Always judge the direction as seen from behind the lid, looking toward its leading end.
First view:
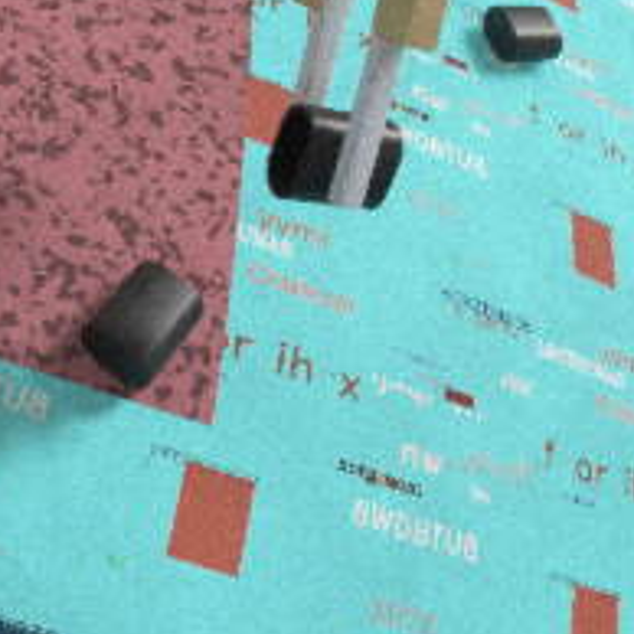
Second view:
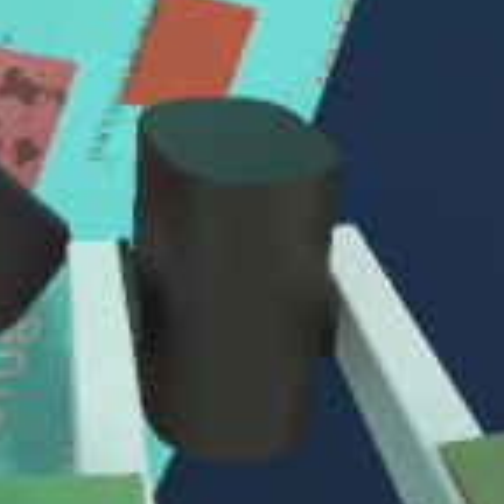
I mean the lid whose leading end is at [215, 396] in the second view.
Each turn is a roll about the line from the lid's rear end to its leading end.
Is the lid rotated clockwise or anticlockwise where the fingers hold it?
Anticlockwise

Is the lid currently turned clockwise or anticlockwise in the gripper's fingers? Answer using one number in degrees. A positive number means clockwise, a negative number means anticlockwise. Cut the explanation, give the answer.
-10
